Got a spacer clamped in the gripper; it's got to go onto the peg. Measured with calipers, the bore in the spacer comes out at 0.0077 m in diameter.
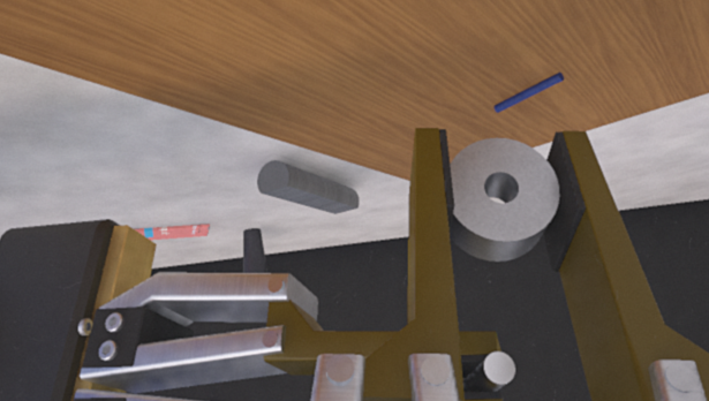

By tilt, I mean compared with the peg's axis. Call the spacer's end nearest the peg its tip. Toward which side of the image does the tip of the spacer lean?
Right

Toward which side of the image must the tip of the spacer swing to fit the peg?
Left

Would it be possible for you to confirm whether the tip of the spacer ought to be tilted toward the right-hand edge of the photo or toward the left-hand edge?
It ought to be tilted toward the left-hand edge.

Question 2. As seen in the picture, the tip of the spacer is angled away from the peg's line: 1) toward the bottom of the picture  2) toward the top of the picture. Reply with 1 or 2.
2

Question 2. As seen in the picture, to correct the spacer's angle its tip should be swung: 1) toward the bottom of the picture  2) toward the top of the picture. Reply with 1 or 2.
1

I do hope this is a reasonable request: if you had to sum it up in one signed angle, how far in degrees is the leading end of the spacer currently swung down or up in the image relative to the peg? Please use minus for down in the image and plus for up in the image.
+2.7°

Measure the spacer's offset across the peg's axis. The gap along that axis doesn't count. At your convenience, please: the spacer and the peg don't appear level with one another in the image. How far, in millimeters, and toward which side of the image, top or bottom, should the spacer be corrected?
Toward the bottom, 35.4 mm

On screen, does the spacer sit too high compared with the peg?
Yes
